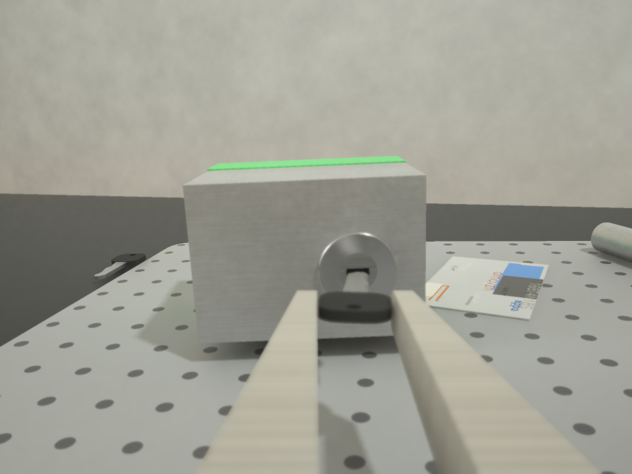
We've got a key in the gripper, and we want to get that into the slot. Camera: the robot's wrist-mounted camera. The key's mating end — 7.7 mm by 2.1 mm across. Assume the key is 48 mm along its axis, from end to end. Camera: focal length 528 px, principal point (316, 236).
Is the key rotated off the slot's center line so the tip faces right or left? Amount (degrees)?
5° right
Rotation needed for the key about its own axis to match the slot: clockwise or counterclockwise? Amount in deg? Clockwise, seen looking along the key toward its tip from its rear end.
2° counterclockwise
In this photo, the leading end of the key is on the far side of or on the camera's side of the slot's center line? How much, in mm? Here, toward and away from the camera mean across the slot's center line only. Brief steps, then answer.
Tip at (360, 275), slot at (357, 271)
Gap along the axis ≈ 11.6 mm
Pushed straight in, it lands at (357, 265)
Its miss has a component of 6.3 px towards the camera
Scale that way ≈ 2.71 px/mm
Offset = 6.3 / 2.71 = 2.3 mm
So: 2.3 mm to the camera's side
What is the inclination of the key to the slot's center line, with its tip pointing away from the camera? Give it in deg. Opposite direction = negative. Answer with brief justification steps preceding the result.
If it were straight, the key would be seen about 18° from end-on
It's seen about 12° from end-on
Its rear end leans 18 - 12 = 6° towards the camera, so its tip points away from the camera
So: +6
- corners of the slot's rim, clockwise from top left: (346, 268), (369, 267), (369, 274), (346, 275)
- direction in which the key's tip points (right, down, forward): [0.12, -0.14, 0.98]
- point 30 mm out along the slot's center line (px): (365, 301)
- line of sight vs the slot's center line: 18°
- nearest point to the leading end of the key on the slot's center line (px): (360, 282)
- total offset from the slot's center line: 2.4 mm
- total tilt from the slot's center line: 9°
